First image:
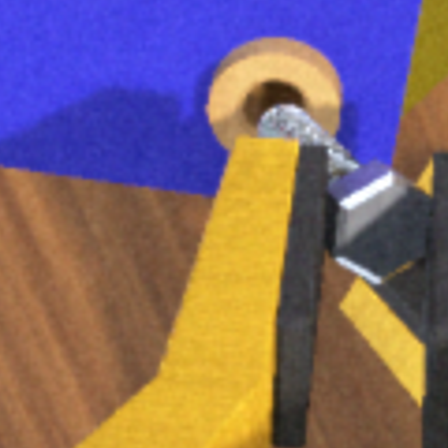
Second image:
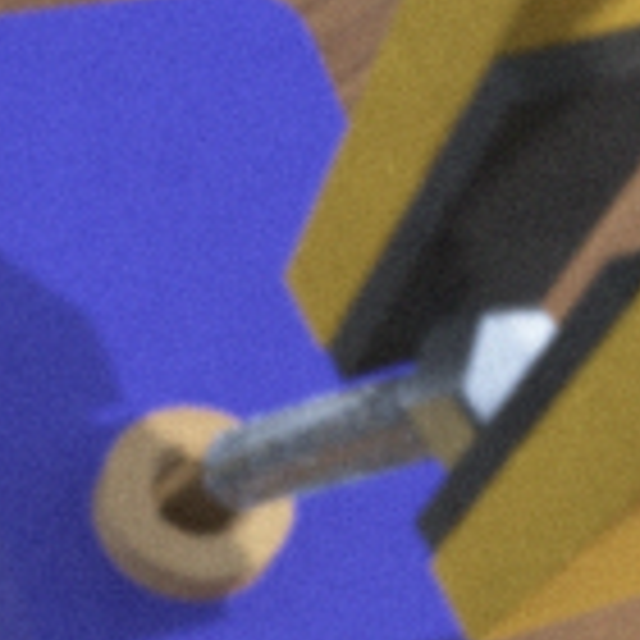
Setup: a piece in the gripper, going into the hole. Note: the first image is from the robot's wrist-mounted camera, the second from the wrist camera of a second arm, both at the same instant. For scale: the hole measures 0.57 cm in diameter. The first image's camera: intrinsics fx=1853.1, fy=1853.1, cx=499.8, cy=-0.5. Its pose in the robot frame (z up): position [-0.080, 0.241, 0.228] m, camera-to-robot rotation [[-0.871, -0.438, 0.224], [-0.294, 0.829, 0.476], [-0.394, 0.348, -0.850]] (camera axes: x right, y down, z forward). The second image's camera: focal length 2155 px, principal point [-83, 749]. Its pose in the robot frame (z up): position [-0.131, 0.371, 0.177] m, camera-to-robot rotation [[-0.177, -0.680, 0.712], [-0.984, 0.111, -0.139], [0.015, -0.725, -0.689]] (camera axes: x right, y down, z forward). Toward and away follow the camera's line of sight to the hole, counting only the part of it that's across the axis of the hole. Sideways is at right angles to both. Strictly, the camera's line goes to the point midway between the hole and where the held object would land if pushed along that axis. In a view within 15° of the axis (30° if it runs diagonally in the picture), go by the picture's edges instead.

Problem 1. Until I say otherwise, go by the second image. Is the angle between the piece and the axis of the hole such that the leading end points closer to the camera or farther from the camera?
Farther
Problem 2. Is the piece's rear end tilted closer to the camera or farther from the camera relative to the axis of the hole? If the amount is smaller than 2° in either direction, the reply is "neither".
Closer
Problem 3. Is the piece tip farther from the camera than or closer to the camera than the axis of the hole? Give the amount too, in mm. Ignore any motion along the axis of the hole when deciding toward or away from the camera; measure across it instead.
0 mm
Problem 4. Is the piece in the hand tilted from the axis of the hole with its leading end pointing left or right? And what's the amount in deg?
Left, 25.2°
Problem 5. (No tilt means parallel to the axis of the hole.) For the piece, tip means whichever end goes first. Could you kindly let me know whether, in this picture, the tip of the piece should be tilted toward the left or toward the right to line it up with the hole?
The tip should be tilted toward the right.
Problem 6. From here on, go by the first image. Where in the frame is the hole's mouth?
[274, 111]
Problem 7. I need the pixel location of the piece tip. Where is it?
[283, 130]
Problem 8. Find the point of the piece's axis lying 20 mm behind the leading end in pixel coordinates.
[366, 211]
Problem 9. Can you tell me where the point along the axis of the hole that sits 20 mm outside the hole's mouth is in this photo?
[253, 239]
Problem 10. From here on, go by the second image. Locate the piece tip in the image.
[235, 469]
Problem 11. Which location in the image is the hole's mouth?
[199, 491]
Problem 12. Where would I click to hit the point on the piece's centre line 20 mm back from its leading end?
[465, 402]
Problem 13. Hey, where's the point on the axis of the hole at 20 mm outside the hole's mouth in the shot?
[298, 306]
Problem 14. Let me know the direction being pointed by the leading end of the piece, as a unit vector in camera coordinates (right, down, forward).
[-0.45, 0.06, 0.89]
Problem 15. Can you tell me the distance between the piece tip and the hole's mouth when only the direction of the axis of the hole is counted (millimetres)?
4 mm
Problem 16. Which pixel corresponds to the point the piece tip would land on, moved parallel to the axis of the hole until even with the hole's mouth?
[216, 503]
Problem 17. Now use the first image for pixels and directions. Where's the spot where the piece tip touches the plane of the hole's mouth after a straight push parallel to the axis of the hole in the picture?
[286, 106]
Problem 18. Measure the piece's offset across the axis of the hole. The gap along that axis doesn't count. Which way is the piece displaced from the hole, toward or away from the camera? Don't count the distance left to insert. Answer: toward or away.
toward
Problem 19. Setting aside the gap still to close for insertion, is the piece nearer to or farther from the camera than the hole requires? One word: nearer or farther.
nearer
